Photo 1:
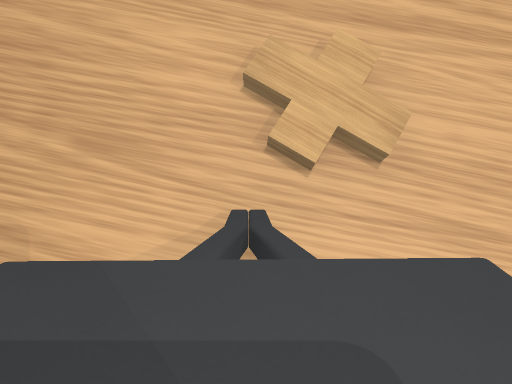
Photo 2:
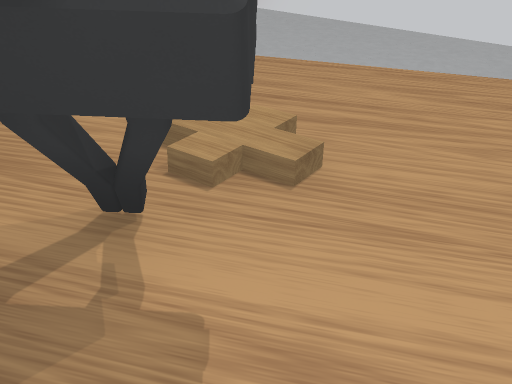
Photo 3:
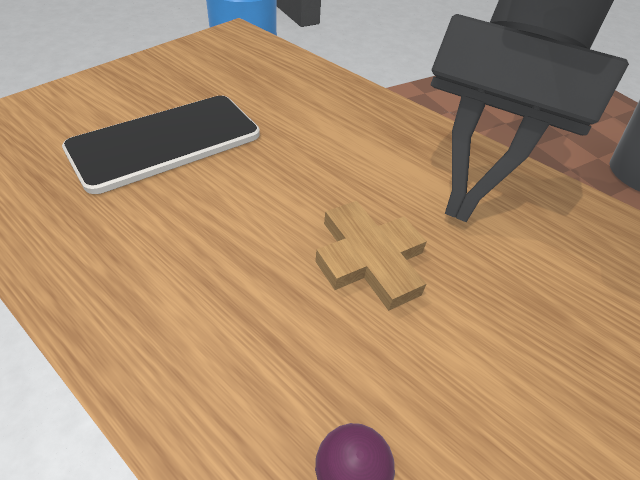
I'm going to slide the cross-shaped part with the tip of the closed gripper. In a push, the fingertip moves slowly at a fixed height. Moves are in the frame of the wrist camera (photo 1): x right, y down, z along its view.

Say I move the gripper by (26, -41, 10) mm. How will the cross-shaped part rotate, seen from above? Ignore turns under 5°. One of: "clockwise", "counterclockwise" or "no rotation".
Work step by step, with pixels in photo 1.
The push goes from (248, 221) to (301, 135).
In photo 1, it goes mostly up.
The center of mass is at (324, 98).
The push's line passes through the center of mass.
Pushing up, through the center of mass, slides it with almost no turn.
Answer: no rotation
